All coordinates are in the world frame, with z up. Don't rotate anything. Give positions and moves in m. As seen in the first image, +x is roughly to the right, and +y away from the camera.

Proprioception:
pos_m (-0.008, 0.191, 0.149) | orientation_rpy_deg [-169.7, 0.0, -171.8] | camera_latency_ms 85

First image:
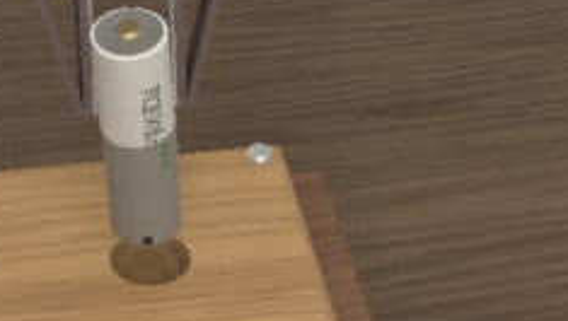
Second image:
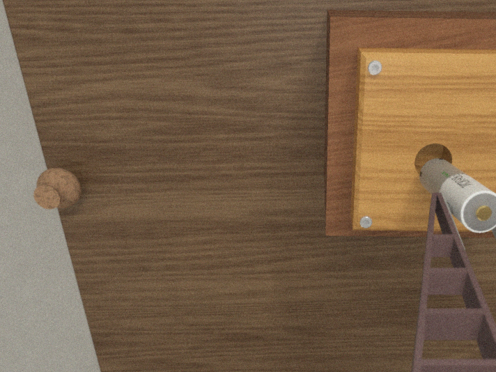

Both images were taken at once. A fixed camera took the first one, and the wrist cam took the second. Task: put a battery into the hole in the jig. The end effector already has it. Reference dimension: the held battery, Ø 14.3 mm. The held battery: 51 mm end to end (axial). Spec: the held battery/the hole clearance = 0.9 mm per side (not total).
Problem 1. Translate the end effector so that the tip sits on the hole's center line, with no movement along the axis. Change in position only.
(0.000, -0.003, 0.000)
